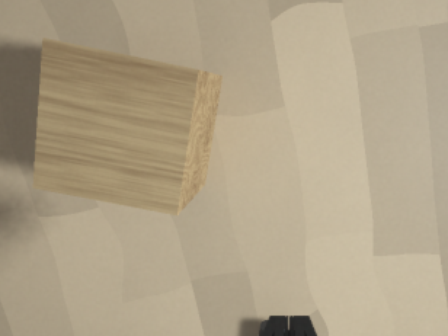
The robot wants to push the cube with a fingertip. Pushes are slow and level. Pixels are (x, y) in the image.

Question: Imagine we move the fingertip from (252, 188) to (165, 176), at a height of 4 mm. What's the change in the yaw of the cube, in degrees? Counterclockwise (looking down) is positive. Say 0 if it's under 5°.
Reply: -32

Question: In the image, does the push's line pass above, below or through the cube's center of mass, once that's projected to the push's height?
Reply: Below it

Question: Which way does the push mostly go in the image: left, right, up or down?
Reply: left
